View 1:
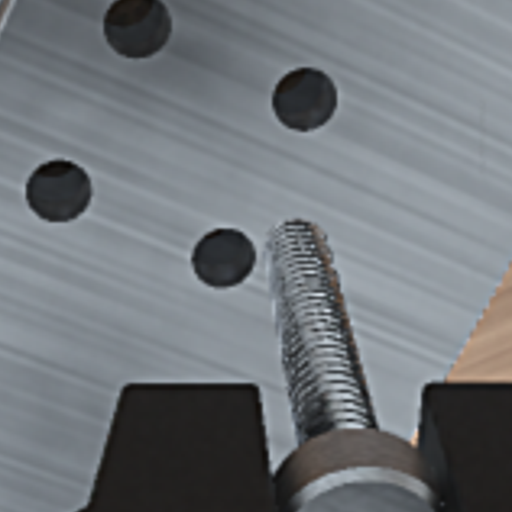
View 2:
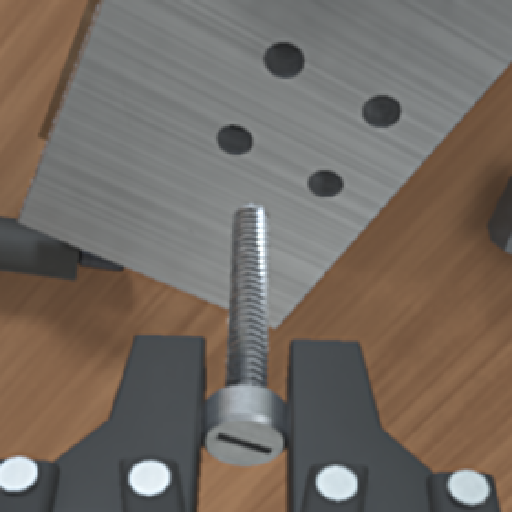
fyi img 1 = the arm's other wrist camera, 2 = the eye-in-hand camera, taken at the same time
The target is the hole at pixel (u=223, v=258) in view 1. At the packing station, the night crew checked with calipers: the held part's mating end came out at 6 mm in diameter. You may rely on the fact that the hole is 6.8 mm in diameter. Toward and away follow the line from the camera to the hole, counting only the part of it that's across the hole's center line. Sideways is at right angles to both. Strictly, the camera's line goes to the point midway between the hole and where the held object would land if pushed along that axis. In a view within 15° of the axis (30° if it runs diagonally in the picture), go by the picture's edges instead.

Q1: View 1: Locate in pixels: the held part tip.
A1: x=295, y=246
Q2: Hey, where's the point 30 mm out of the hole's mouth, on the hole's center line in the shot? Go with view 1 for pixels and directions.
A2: x=276, y=379
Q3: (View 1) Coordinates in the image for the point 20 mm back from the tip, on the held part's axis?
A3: x=320, y=356
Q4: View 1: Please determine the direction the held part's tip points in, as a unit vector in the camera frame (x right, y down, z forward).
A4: [-0.02, -0.47, 0.88]
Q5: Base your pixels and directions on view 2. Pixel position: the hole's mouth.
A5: x=284, y=60
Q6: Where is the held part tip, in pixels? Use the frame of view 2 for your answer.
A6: x=251, y=216
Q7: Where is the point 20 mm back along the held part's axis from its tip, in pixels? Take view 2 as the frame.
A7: x=248, y=306
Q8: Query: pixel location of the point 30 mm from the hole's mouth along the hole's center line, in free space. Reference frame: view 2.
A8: x=263, y=187
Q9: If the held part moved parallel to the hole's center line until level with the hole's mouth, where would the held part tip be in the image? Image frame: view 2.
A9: x=268, y=113
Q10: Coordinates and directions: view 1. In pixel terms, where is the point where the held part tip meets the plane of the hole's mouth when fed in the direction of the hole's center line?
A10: x=246, y=161
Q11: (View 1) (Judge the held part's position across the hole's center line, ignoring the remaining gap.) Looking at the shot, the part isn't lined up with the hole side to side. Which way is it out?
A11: Right
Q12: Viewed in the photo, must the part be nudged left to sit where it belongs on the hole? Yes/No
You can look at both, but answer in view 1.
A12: Yes
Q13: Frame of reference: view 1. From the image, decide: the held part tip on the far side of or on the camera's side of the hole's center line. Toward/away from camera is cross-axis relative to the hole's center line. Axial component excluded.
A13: Camera's side
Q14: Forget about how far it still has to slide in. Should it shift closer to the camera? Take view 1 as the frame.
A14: No
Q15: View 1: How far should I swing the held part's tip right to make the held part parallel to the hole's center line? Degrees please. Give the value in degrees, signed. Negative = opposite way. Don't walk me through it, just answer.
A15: -7
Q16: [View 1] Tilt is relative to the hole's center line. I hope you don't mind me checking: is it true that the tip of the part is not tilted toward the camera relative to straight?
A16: No
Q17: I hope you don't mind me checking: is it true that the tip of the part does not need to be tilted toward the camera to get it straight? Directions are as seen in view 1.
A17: Yes
